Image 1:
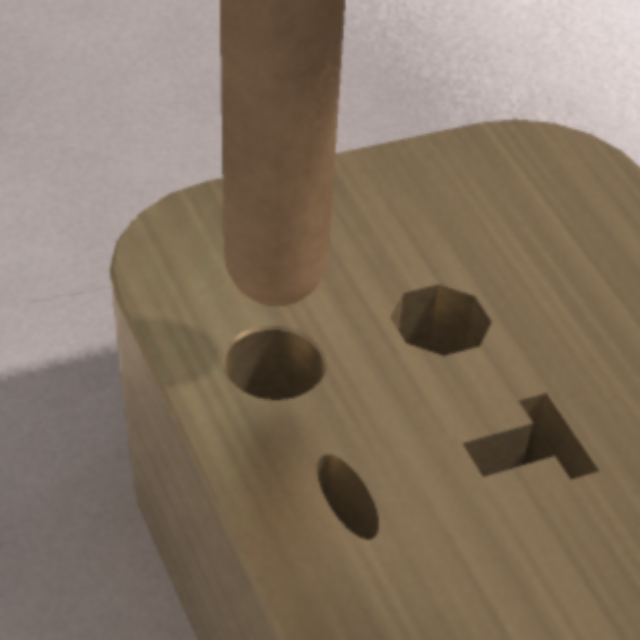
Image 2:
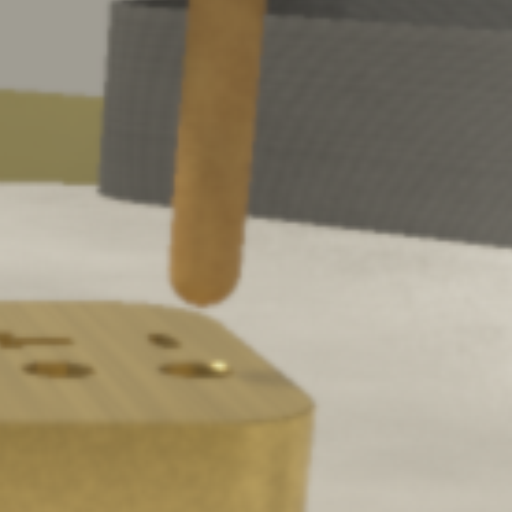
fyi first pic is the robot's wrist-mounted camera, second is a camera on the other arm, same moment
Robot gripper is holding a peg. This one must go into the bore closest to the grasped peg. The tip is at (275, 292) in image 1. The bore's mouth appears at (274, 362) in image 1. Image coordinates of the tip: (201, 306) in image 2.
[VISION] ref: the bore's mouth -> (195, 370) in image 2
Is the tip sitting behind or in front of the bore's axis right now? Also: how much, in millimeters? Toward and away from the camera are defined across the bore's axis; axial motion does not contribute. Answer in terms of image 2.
0.1 mm in front
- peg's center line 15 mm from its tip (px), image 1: (279, 113)
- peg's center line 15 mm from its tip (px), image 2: (213, 164)
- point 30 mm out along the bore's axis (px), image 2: (219, 86)
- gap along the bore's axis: 7.0 mm
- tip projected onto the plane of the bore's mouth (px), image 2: (196, 370)
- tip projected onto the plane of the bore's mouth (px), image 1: (273, 361)
